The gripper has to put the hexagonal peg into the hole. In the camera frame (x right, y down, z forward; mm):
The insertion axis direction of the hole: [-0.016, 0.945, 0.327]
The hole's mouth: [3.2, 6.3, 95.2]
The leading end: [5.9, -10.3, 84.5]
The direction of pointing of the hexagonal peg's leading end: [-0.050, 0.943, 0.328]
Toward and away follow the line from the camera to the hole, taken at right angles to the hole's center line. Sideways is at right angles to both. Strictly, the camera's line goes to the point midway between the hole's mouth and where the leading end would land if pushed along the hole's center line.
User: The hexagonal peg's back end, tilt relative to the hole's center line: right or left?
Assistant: right
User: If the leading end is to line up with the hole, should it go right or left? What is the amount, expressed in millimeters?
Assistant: left, 2.7 mm
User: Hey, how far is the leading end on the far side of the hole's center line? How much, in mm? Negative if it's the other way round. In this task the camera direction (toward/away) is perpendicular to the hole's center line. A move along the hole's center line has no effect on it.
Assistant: -4.5
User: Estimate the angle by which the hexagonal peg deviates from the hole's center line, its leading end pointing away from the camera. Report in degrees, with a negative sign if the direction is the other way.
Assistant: 0
